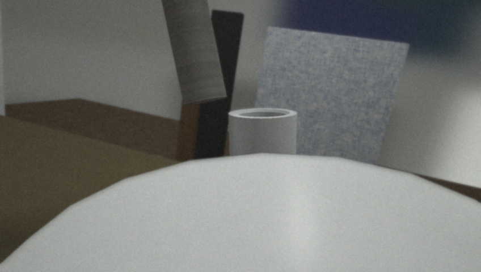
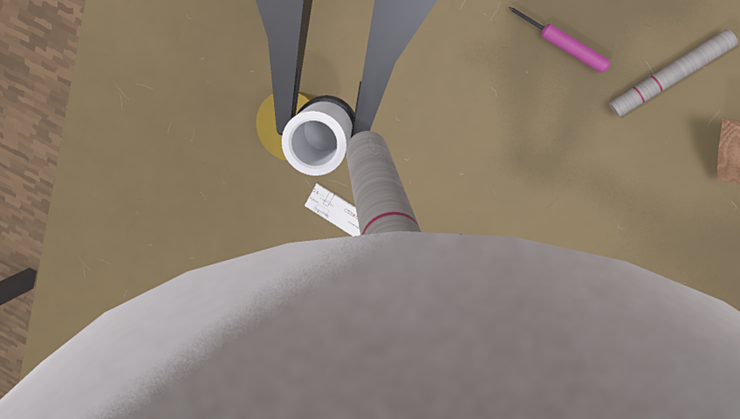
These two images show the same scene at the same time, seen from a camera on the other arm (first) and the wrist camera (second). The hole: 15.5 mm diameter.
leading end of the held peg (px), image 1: (205, 101)
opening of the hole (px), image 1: (262, 112)
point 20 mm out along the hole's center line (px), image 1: (262, 47)
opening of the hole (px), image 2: (313, 144)
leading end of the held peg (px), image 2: (366, 150)
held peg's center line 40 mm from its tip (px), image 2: (383, 211)
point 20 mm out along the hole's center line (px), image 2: (302, 158)
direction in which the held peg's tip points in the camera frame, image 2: [-0.11, -0.49, 0.86]
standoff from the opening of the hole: 4 mm
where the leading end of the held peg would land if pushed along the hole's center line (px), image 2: (367, 148)
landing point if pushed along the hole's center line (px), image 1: (206, 114)

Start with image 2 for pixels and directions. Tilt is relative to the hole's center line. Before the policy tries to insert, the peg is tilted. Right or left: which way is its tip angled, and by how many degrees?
Left, 9.2 degrees

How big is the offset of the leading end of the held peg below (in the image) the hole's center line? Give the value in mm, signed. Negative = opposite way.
1

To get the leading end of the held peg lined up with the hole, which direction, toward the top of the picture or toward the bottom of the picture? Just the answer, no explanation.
up

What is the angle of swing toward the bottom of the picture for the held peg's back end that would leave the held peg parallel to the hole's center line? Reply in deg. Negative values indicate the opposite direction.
-9.3

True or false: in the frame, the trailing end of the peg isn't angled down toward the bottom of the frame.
False
